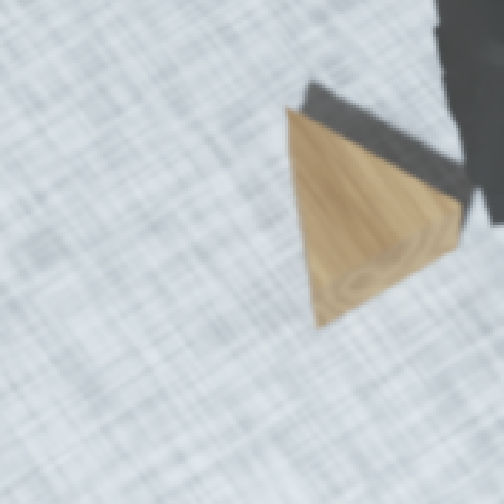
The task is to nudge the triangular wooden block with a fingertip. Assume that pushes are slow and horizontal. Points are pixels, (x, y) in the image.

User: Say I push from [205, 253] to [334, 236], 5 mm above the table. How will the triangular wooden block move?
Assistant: It slides along with almost no turn.
